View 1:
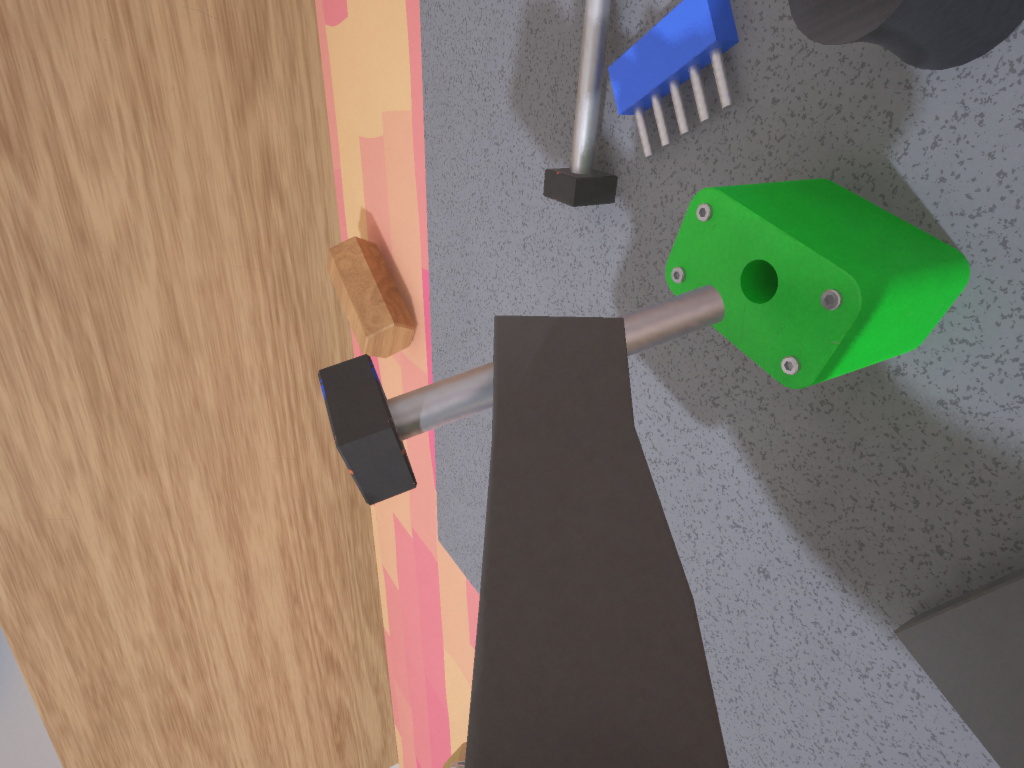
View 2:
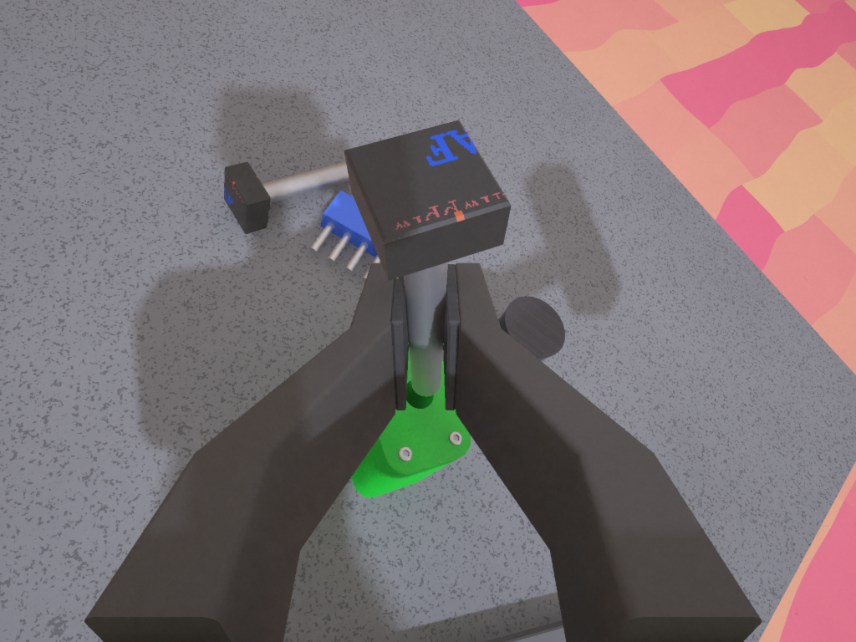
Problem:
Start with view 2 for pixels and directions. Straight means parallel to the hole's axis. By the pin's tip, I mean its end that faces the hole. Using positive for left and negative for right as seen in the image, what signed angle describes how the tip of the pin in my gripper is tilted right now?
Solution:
-20°

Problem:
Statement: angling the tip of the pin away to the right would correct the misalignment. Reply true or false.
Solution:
false

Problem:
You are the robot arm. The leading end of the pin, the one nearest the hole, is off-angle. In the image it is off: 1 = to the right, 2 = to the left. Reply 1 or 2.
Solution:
1

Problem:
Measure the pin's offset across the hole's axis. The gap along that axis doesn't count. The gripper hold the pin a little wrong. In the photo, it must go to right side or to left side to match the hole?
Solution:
Right side

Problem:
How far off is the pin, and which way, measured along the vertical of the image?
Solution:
1.6 mm toward the bottom

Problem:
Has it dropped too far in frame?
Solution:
Yes

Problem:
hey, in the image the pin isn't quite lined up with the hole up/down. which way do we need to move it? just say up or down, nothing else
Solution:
up
